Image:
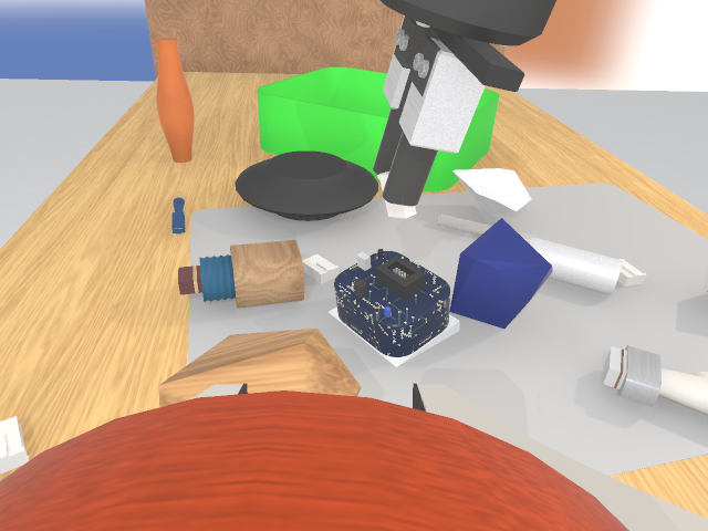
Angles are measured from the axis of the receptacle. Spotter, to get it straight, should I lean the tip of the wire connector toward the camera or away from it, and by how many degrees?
Away from the camera, 17°
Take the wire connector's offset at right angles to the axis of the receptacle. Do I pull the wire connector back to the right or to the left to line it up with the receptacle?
left
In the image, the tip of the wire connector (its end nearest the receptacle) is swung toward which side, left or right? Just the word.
right
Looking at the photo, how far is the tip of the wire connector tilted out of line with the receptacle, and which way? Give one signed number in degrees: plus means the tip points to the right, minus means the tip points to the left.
11°
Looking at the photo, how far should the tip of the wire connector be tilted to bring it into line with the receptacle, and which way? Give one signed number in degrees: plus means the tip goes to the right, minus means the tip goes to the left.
-11°
